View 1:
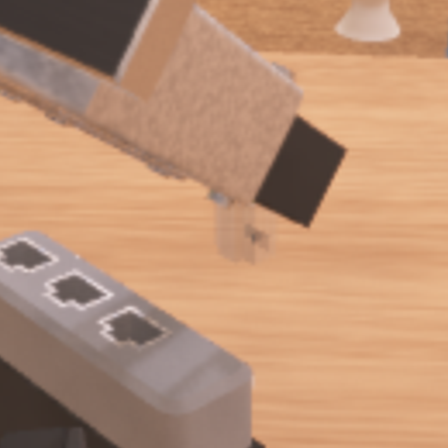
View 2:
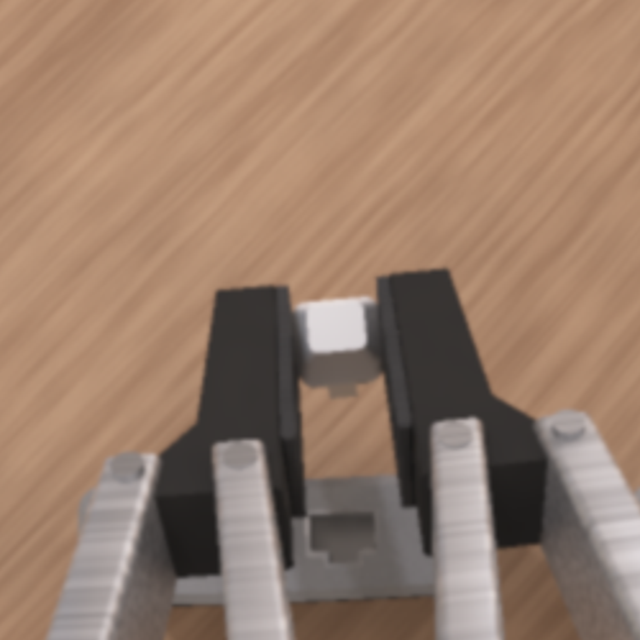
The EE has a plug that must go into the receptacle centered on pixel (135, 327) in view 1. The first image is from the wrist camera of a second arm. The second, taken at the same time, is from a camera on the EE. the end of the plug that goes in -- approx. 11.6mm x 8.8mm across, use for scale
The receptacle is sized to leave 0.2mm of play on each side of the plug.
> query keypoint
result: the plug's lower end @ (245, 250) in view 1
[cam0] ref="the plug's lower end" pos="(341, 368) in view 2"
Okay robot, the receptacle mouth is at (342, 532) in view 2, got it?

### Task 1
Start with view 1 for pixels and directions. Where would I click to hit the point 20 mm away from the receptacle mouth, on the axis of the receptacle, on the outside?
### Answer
(130, 241)
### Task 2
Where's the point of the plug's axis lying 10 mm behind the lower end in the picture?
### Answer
(246, 209)
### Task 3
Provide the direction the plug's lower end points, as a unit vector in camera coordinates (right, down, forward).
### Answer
[-0.03, 0.81, 0.59]
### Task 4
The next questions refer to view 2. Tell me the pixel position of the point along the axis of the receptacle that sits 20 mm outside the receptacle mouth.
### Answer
(339, 525)
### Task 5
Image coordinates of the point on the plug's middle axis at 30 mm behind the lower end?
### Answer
(336, 330)
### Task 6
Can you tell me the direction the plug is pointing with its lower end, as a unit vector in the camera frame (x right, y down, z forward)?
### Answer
[0.05, 0.29, 0.95]
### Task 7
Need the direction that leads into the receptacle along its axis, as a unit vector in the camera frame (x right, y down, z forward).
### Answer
[0.05, 0.29, 0.96]
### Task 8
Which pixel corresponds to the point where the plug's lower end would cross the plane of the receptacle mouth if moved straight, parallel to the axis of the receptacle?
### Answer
(342, 375)
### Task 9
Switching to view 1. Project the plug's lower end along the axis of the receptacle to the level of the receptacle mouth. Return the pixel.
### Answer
(245, 280)
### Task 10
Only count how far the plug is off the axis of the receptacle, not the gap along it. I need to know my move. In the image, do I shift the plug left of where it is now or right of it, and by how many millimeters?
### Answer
Left of it, 23.2 mm
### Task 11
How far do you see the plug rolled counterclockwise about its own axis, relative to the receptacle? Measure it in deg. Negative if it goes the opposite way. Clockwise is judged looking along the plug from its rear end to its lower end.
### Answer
3
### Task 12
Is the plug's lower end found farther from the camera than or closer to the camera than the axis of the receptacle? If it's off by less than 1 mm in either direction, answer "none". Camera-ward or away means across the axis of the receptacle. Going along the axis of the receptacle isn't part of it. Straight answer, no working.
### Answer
Farther
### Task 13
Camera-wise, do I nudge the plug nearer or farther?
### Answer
nearer
